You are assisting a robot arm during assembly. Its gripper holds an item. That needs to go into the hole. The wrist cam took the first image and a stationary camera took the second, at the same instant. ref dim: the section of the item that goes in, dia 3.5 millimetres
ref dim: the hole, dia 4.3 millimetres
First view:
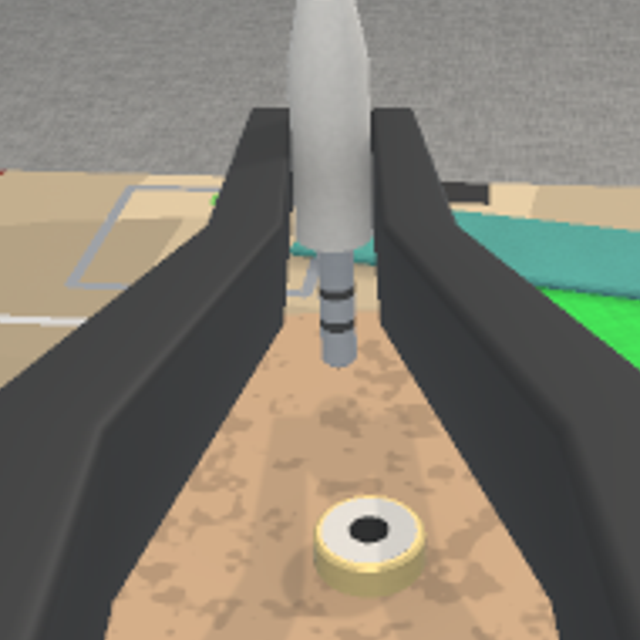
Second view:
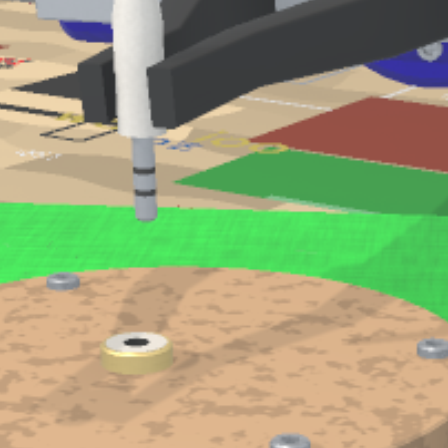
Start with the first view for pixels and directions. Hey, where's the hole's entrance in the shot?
(369, 529)
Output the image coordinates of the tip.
(339, 361)
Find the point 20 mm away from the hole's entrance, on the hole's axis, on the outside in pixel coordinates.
(363, 361)
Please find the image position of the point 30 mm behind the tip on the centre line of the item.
(328, 78)
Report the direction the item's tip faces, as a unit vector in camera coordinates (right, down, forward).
[0.04, 0.96, 0.29]
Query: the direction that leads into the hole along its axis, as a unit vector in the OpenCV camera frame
[0.04, 0.96, 0.29]
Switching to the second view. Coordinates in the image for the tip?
(146, 219)
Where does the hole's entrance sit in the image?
(136, 342)
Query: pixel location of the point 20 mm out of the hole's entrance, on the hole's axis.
(130, 223)
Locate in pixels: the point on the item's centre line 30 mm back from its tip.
(137, 27)
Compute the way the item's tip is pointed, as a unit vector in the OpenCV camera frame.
[-0.04, 0.91, 0.40]
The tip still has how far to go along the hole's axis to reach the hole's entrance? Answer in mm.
20.6 mm
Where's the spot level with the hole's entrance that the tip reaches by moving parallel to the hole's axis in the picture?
(152, 342)
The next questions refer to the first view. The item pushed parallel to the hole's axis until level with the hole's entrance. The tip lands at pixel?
(346, 536)
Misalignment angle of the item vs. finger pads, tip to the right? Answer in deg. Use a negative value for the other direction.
2
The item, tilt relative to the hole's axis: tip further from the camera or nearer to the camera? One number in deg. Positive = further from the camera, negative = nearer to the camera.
0
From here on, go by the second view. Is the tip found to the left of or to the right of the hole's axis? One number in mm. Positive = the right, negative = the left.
2.5
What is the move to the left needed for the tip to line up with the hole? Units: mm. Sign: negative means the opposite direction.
2.5
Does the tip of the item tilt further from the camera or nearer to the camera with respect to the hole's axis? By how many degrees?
0°
